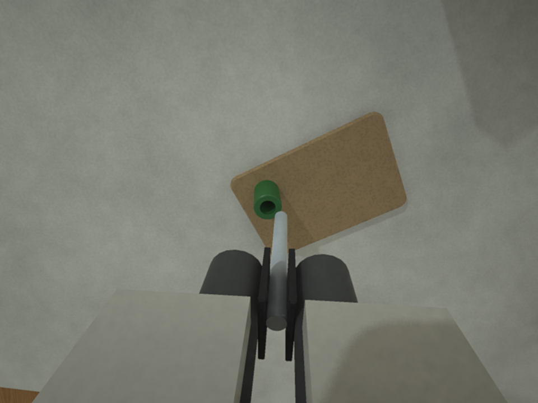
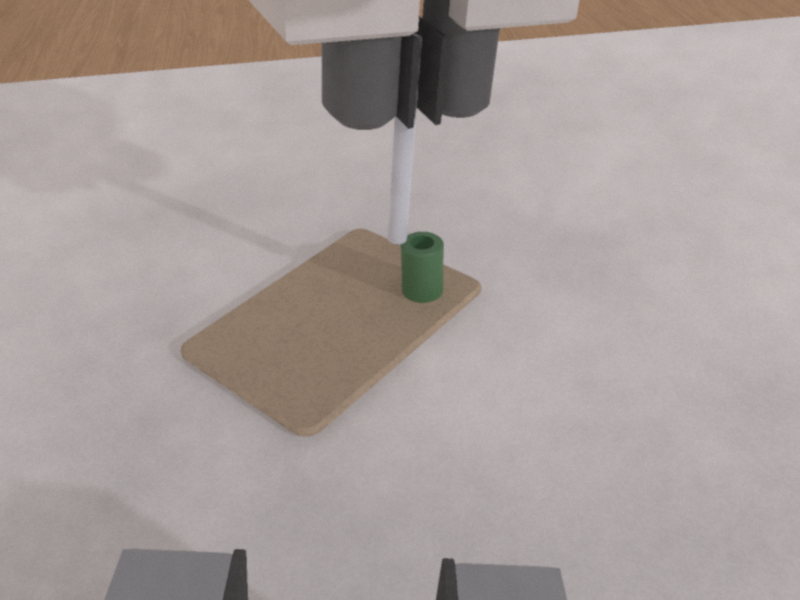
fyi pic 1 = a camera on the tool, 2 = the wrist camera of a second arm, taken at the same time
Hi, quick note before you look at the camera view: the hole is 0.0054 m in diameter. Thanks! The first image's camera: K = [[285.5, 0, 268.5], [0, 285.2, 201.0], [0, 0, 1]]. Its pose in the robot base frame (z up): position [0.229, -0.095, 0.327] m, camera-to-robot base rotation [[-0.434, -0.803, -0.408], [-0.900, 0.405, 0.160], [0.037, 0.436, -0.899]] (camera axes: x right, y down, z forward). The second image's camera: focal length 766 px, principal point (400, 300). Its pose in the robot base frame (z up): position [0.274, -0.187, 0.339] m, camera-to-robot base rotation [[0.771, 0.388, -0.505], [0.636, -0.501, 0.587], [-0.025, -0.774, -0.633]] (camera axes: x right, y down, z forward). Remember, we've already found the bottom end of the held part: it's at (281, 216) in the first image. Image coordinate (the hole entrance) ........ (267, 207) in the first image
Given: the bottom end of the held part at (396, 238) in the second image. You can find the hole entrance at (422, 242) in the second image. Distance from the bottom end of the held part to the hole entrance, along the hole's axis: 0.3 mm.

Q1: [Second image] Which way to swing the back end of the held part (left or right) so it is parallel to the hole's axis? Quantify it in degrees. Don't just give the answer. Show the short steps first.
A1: Tip at (396, 238)
20 mm back along its center line: (402, 156)
If it were straight, that would be at (394, 158)
The difference has a component of 8.3 px right
At about 4.87 px/mm, that's 8.3 / 4.87 = 1.7 mm
Its back end leans asin(1.7 / 20) = 5° that way, so its tip points left
Answer: Left, 5 deg
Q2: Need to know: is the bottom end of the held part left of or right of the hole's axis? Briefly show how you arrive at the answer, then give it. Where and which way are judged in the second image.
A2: Tip at (396, 238), hole at (422, 242)
Gap along the axis ≈ 0.3 mm
Pushed straight in, it lands at (397, 239)
Its miss has a component of 25.1 px left
Scale that way ≈ 4.53 px/mm
Offset = 25.1 / 4.53 = 5.5 mm
Answer: Left
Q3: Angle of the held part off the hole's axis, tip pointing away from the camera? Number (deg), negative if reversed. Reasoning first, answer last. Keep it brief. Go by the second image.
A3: If it were straight, the held part would be seen about 55° from end-on
It's seen about 58° from end-on
Its back end leans 58 - 55 = 3° away from the camera, so its tip points toward the camera
Answer: -3
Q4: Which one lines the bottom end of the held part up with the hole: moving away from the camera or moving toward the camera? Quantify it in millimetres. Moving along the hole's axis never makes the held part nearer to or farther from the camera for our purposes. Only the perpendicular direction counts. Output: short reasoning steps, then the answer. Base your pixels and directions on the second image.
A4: The second image: tip at (396, 238), hole at (422, 242)
The first image: tip at (281, 216), hole at (267, 207)
Let g be the gap along the axis, d the offset away from the second image's camera, and s the offset to the right in the second image
s ≈ -5.5 mm
In the second image it looks 0.9 mm out along the axis: 0.82 g + 0.57 d + 0.01 s = 0.9
In the first image it looks 4.3 mm across the axis (right is positive): -0.47 d - 0.88 s = 4.3
Solving: g = 0.4 mm, d = 1.1 mm
Answer: Toward, 1.1 mm
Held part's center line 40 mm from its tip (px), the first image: (277, 306)
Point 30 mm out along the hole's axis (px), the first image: (271, 264)
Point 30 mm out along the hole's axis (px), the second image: (421, 116)
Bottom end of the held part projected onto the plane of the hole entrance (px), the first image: (280, 216)
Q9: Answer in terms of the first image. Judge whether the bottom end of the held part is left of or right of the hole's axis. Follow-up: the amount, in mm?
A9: Right, 4.1 mm
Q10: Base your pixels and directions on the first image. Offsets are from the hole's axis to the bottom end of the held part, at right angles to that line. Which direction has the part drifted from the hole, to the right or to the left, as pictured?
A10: It has drifted to the right.
